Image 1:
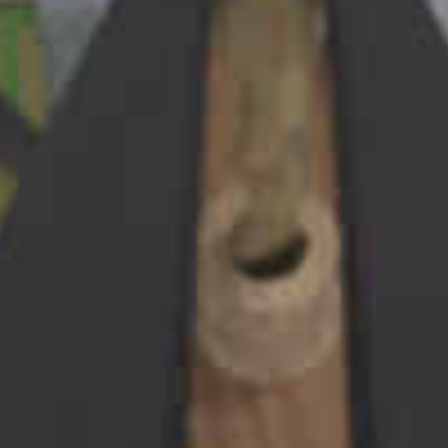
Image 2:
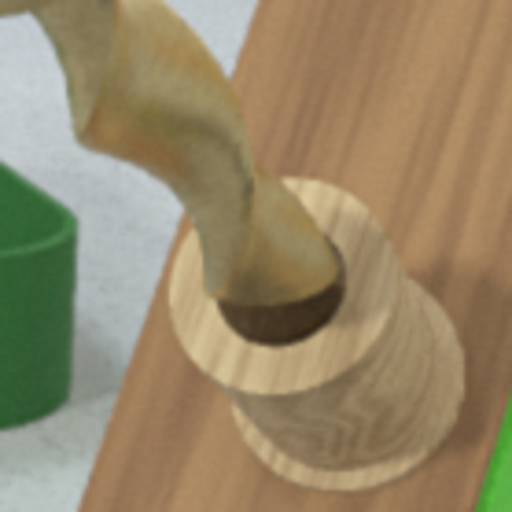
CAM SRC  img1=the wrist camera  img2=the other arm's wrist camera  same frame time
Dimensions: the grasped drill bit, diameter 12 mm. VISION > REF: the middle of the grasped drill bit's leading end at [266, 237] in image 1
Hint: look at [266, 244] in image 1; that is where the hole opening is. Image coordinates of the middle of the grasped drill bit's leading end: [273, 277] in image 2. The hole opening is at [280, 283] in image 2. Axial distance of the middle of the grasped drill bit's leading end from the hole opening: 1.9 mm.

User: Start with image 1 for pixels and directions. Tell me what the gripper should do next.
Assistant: It's lined up and straight, so guide it straight in.
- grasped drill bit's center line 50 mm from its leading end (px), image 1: [268, 60]
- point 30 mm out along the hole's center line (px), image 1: [266, 149]
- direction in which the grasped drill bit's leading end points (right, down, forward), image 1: [0.00, 0.60, 0.80]
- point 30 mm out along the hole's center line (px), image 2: [176, 139]
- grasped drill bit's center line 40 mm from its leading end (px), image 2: [120, 65]
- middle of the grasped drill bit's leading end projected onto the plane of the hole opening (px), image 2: [279, 285]
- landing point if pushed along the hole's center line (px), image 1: [266, 242]
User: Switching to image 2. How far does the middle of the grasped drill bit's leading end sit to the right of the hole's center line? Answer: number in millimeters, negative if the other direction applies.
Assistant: -0.1
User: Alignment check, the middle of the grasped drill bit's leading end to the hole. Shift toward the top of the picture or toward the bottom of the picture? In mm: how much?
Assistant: up, 0.2 mm
